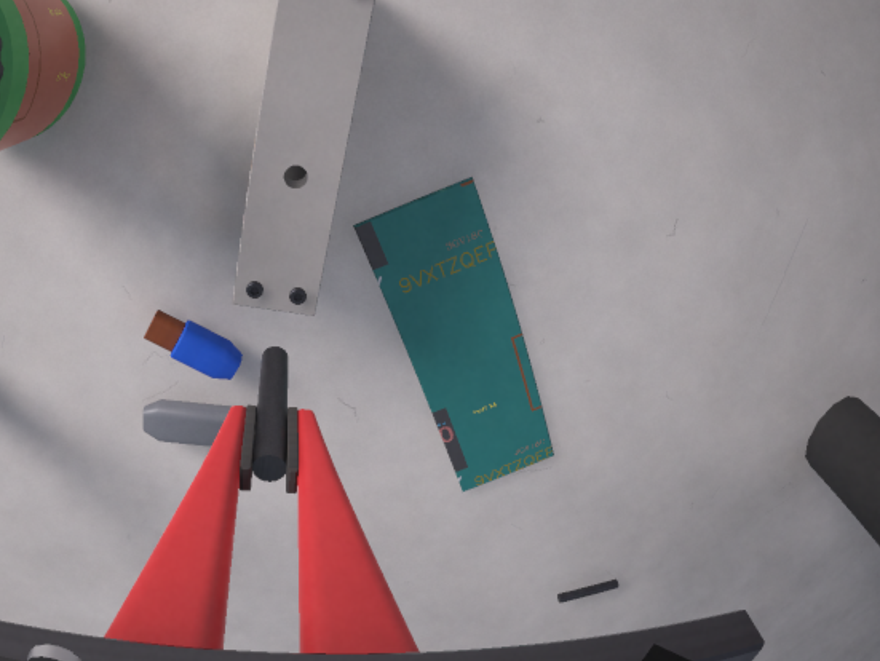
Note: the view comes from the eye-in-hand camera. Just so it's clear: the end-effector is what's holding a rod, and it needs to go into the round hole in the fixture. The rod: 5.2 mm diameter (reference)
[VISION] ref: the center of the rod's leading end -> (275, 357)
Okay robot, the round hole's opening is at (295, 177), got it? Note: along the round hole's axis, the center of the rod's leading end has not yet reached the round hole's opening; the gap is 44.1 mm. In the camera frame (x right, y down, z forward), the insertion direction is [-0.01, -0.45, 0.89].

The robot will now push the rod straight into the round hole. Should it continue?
Not yet. Move the rod 3.4 mm to the right and 26.8 mm nearer to the camera. Then push it straight in.

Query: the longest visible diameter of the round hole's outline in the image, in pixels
24

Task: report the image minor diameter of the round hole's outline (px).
23

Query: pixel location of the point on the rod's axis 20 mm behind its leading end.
(271, 416)

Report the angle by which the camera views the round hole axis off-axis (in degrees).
12

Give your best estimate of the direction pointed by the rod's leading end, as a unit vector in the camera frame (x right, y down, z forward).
[-0.01, -0.46, 0.89]

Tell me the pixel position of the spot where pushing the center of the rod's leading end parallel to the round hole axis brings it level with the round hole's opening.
(279, 276)

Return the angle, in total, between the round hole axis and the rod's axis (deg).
1
